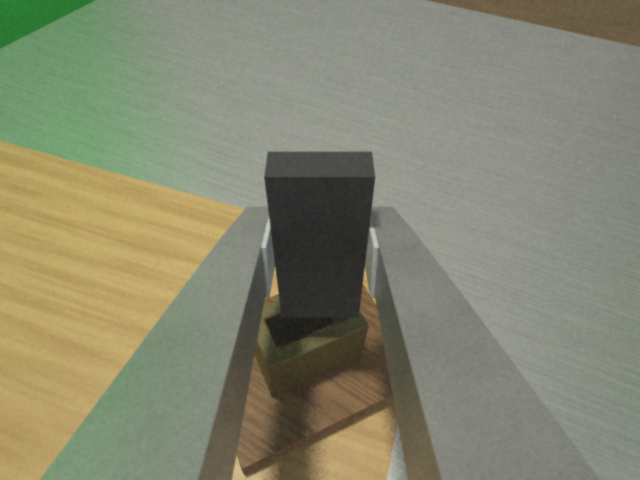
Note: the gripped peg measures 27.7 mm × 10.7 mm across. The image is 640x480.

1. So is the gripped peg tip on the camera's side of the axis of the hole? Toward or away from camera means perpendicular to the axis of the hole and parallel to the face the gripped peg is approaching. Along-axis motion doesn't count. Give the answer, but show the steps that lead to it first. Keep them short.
Lower end at [320, 304], hole at [306, 318]
Gap along the axis ≈ 14.2 mm
Pushed straight in, it lands at [318, 323]
Its miss has a component of 4.5 px towards the camera
Scale that way ≈ 2.27 px/mm
Offset = 4.5 / 2.27 = 2.0 mm
Answer: Yes

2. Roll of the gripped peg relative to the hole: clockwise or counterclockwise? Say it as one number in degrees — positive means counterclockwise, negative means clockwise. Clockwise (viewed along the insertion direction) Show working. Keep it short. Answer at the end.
Across its lower end, its midline runs from [282, 304] to [357, 304]
Matched to the hole, that would run from [285, 319] to [353, 291]
So it's rolled about 26° clockwise
Answer: -26

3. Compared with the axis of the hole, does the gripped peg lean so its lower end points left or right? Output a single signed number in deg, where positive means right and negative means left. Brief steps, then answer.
Lower end at [320, 304]
50 mm back along its center line: [319, 204]
If it were straight, that would be at [328, 211]
The difference has a component of 8.7 px left
At about 3.59 px/mm, that's 8.7 / 3.59 = 2.4 mm
Its top leans asin(2.4 / 50) = 3° that way, so its lower end points right
Answer: 3

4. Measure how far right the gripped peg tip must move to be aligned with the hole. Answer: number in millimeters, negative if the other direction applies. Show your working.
Lower end at [320, 304], hole at [306, 318]
Gap along the axis ≈ 14.2 mm
Pushed straight in, it lands at [318, 323]
Its miss has a component of 12.0 px right
Scale that way ≈ 2.55 px/mm
Offset = 12.0 / 2.55 = 4.7 mm
Answer: -4.7

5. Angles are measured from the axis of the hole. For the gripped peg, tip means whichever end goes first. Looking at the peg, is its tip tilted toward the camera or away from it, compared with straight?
toward

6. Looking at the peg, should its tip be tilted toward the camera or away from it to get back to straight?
away

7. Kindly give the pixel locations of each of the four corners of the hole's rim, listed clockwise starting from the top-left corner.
[264, 318], [333, 291], [349, 318], [277, 348]

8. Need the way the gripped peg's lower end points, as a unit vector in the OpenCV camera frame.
[0.00, 0.68, 0.74]

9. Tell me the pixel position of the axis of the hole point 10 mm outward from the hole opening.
[307, 305]
